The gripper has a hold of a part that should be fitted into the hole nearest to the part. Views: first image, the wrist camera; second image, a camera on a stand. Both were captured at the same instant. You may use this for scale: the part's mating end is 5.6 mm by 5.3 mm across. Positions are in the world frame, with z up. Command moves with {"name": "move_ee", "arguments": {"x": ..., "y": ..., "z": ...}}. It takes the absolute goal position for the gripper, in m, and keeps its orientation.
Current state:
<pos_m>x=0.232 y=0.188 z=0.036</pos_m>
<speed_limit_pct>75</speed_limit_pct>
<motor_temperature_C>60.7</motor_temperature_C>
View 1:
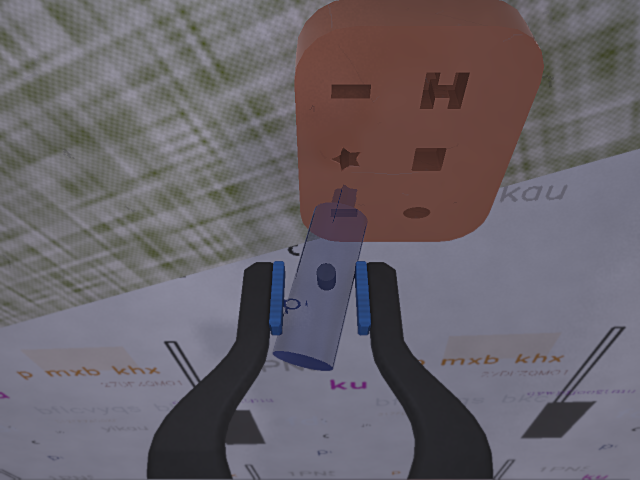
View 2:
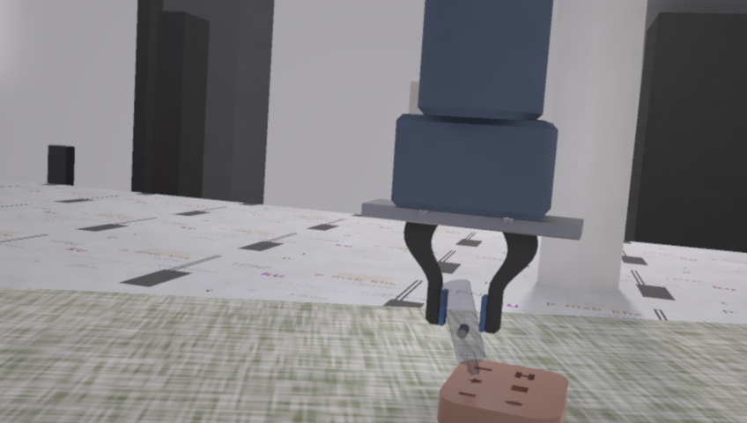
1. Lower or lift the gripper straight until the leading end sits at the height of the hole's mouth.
{"name": "move_ee", "arguments": {"x": 0.232, "y": 0.188, "z": 0.031}}

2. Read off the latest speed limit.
75%

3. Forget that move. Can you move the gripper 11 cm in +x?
{"name": "move_ee", "arguments": {"x": 0.342, "y": 0.188, "z": 0.036}}
